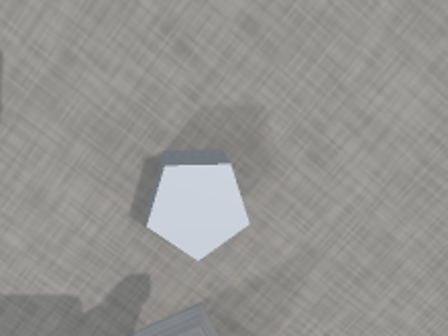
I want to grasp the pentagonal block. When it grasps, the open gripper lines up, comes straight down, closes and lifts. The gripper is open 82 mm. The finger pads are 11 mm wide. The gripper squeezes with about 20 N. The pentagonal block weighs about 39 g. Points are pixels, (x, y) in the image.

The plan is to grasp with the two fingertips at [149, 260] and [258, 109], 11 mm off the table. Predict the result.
It's held firmly, and lifts cleanly.
